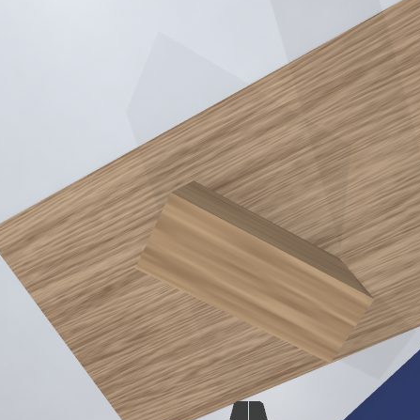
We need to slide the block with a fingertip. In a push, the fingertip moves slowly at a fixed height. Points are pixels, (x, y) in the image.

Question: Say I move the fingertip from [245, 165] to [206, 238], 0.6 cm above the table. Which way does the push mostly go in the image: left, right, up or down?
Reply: down

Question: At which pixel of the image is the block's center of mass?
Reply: [254, 262]

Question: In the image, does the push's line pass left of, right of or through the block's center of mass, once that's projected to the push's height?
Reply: Left of it

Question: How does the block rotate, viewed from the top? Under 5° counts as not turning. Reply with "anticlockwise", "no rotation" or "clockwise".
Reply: anticlockwise
